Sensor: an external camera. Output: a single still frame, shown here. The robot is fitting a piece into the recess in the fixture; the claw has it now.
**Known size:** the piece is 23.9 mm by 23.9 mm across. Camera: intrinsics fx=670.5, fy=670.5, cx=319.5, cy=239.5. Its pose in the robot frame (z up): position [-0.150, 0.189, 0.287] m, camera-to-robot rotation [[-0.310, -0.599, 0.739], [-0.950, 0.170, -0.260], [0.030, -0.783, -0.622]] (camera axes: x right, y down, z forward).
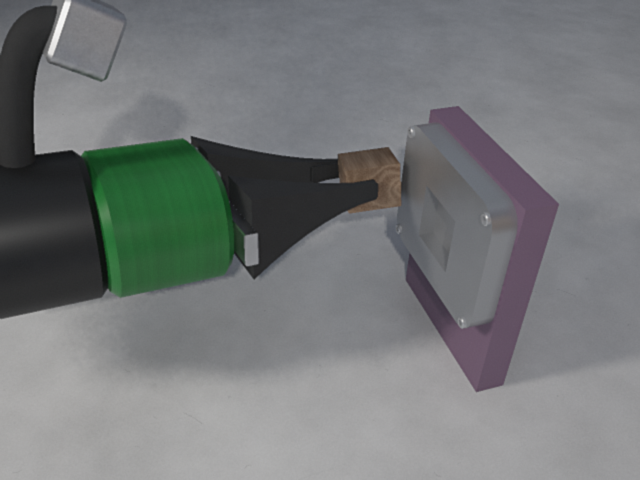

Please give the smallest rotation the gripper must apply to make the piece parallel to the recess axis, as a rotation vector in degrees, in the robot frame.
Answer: [5, 0, 9]
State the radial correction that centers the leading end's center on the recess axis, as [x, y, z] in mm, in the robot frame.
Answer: [-44.2, 0.0, -2.8]
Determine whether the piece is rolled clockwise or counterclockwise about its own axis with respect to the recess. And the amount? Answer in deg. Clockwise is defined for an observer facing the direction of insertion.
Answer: counterclockwise, 11°
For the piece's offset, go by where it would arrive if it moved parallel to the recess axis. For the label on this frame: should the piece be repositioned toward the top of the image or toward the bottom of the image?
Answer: Bottom
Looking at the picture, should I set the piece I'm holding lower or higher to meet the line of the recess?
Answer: lower
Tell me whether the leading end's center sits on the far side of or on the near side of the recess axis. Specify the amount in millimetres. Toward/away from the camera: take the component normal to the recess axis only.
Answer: far side, 33.0 mm
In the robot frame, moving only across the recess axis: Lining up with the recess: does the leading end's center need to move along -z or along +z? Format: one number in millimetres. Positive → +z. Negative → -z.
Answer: -2.8
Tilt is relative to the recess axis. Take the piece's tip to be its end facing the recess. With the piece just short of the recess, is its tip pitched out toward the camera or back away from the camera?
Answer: Out toward the camera
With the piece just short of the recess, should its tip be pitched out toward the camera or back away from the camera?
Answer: Back away from the camera
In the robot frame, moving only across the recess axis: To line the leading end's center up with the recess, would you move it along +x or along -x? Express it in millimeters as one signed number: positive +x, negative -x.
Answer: -44.2
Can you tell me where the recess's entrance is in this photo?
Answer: (435, 228)
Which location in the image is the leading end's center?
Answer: (395, 176)
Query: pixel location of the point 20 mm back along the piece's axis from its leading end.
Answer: (357, 181)
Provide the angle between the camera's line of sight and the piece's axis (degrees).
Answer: 78°
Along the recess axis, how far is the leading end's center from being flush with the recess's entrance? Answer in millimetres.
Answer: 2.7 mm
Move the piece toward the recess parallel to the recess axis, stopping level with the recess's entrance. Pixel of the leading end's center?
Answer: (399, 175)
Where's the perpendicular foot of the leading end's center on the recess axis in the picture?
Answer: (430, 229)
